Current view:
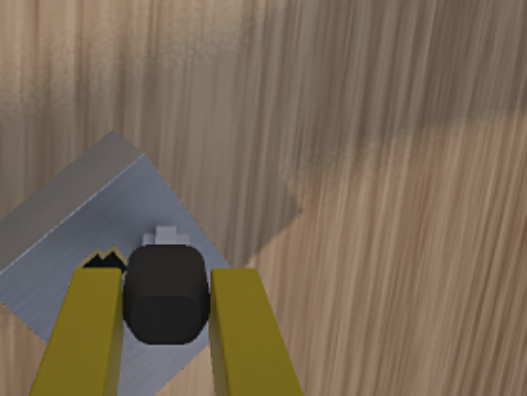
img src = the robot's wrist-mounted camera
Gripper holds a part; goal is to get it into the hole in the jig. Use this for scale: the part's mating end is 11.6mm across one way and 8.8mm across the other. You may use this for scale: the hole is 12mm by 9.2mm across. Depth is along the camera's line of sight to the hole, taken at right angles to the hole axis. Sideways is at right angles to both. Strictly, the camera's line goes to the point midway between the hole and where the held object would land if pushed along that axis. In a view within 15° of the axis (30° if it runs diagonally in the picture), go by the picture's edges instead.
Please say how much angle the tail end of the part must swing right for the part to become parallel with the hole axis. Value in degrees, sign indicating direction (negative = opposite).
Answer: 17

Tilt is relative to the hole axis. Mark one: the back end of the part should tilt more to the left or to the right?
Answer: right

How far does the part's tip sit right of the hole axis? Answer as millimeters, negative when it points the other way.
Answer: 17

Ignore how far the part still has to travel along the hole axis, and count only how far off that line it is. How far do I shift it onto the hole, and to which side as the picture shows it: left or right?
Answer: 17 mm to the left

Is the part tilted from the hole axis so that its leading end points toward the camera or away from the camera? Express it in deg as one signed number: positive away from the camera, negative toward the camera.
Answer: 12

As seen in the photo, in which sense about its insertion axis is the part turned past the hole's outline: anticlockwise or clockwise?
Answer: clockwise

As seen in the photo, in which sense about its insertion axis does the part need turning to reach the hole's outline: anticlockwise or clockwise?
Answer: anticlockwise

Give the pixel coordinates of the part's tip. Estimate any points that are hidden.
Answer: [166, 246]

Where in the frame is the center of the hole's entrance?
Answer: [102, 275]

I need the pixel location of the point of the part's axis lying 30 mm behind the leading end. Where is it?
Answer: [166, 304]

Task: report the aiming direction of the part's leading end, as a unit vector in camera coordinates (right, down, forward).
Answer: [0.00, -0.19, 0.98]

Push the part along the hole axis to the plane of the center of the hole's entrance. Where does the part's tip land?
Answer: [163, 242]

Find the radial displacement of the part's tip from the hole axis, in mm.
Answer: 18 mm

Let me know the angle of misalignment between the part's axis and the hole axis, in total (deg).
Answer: 21°
